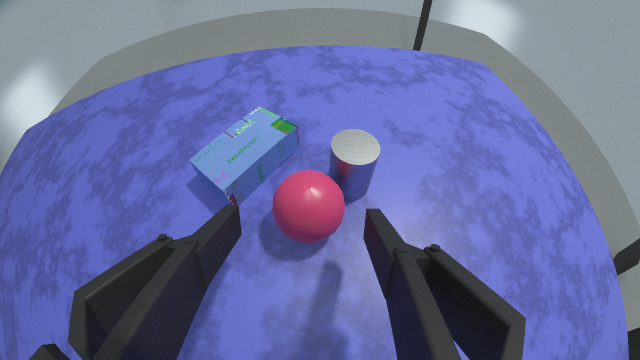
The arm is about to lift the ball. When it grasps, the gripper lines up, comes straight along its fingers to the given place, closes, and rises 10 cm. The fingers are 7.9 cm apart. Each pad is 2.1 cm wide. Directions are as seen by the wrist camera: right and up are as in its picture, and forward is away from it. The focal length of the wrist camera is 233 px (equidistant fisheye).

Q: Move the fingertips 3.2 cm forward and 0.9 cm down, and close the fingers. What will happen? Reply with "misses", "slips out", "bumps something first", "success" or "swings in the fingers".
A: success
